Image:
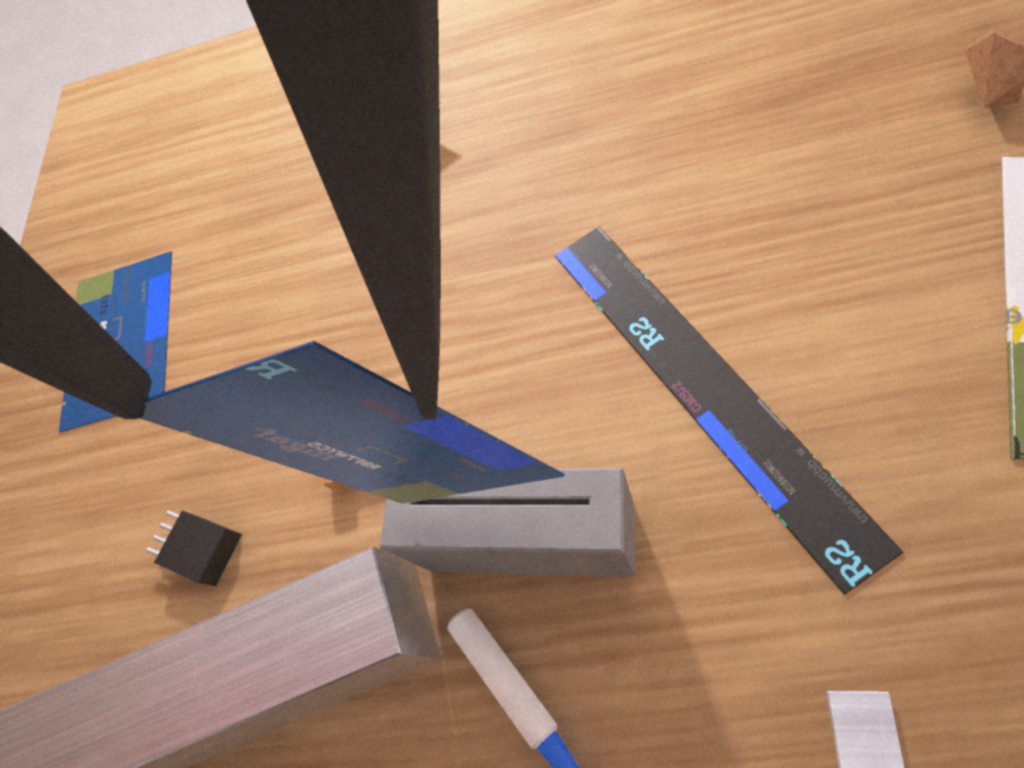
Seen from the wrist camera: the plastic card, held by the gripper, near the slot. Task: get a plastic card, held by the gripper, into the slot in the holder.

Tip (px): (478, 489)
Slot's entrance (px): (496, 501)
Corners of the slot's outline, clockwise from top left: (412, 498), (587, 498), (587, 504), (411, 504)
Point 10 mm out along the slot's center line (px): (487, 492)
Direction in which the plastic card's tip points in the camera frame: [0.52, 0.36, 0.78]
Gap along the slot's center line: 15 mm
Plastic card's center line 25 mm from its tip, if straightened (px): (449, 463)
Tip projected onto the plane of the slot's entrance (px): (491, 502)
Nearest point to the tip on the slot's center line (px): (483, 488)

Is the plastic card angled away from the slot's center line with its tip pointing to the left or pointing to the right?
Right

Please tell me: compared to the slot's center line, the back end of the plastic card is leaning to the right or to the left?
Left

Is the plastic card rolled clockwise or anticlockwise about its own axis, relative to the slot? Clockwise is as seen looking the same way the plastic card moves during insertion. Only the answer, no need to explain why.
Anticlockwise

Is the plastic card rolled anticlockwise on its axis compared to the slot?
Yes

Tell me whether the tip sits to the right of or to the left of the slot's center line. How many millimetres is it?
Left, 2 mm

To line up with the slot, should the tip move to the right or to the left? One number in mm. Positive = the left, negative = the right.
-2
